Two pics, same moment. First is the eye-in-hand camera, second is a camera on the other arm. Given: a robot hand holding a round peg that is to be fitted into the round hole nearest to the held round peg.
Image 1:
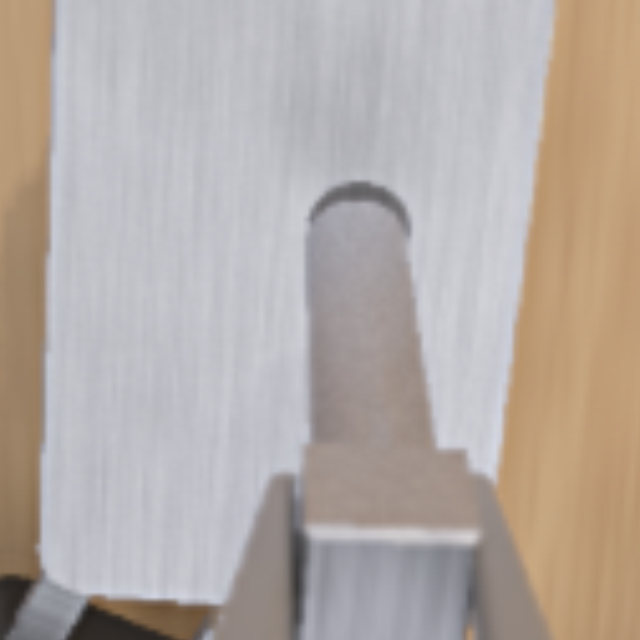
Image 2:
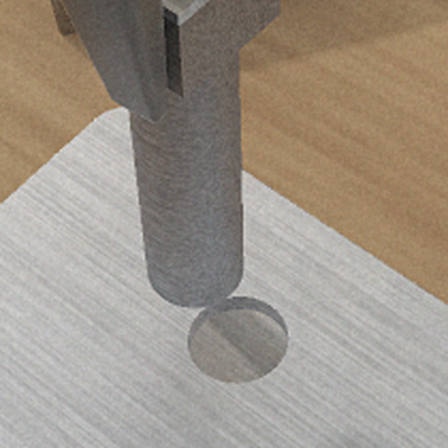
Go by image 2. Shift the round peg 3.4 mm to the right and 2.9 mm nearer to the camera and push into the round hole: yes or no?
No. Swing the round peg's back end 3° to the left, pivoting on its tip. Then make that move, and push it straight in.
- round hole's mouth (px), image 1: (359, 228)
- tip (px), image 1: (355, 245)
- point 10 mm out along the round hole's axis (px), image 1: (359, 278)
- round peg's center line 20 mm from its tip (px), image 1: (366, 371)
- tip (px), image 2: (195, 267)
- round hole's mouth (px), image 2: (237, 339)
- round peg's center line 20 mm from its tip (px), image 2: (187, 147)
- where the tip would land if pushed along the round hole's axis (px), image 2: (204, 322)
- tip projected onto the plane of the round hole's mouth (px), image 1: (356, 191)
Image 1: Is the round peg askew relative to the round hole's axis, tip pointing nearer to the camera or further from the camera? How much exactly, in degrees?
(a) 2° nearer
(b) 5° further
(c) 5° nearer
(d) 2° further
a
